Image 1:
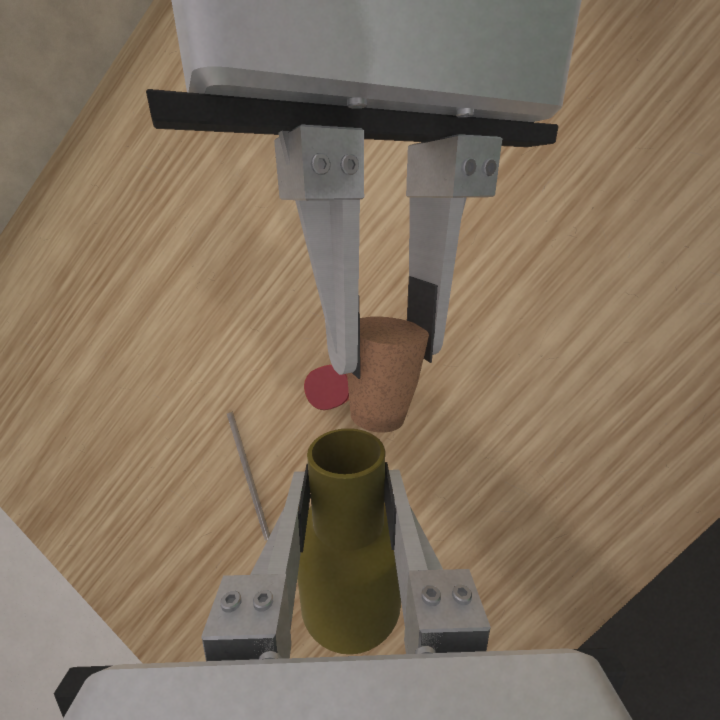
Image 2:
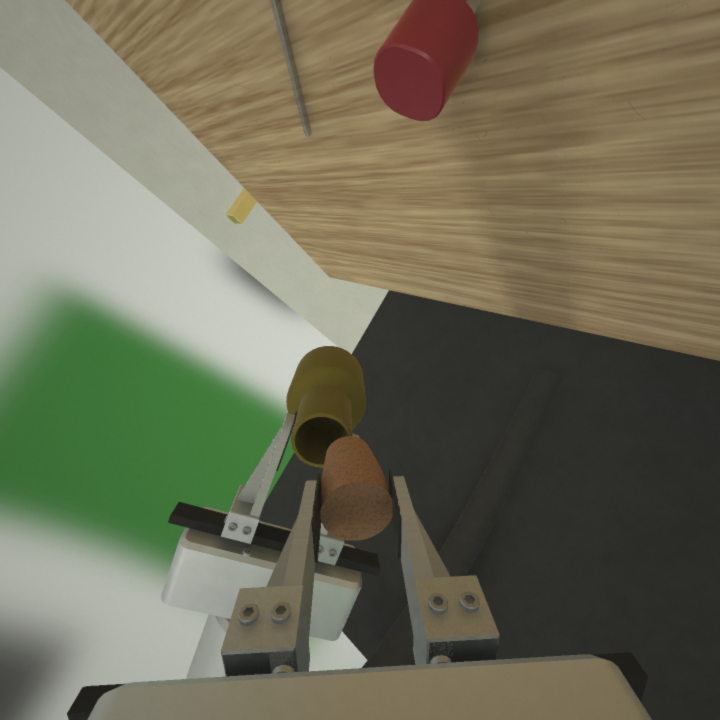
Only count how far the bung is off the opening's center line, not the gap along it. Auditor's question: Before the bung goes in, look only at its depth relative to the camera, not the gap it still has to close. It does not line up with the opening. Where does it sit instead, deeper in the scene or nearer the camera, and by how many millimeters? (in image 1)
Deeper in the scene, 5 mm
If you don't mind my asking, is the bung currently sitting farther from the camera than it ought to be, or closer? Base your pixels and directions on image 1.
farther
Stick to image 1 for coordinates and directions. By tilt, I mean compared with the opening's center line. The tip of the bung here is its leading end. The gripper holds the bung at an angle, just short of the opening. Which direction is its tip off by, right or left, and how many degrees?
Left, 5.8 degrees
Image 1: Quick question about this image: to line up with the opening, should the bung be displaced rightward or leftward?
It should be displaced leftward.
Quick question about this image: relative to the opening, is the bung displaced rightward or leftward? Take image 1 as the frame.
It's displaced rightward.
